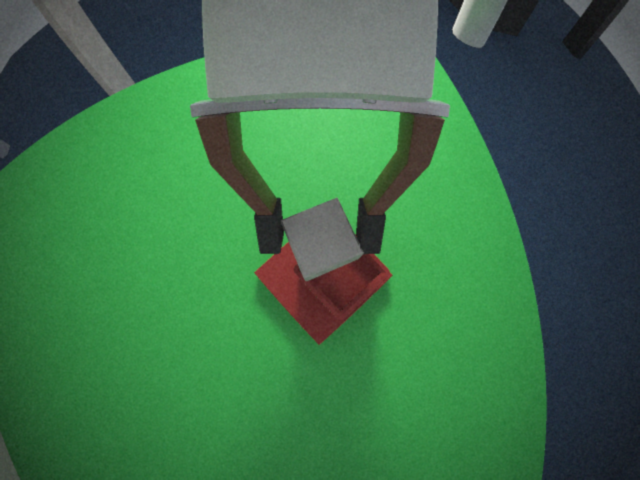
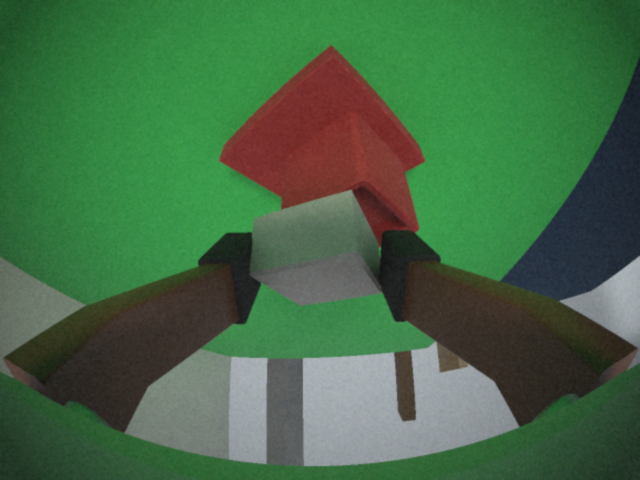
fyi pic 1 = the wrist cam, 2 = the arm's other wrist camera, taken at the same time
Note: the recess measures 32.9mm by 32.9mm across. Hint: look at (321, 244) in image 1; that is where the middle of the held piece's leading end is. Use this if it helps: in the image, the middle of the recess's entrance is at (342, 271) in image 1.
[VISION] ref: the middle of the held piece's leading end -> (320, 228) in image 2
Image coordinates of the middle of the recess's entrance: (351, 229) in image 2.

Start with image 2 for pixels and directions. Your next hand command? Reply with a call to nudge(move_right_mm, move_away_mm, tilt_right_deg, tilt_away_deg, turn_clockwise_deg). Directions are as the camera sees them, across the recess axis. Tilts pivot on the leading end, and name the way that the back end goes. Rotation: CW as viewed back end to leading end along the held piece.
nudge(11.1, 14.9, 0, 0, -19)
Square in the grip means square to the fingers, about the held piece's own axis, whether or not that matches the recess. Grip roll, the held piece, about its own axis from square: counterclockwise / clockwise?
Counterclockwise
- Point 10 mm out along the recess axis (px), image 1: (343, 269)
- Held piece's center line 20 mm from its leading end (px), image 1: (321, 236)
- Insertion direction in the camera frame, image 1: [0.00, 0.22, 0.97]
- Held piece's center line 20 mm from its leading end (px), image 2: (321, 285)
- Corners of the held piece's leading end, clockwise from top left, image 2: (259, 216), (348, 190), (374, 239), (301, 255)
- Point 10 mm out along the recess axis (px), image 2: (353, 252)
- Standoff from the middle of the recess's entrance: 8.4 mm
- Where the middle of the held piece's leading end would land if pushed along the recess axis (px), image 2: (320, 208)
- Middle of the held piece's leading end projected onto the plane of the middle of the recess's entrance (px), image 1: (321, 247)
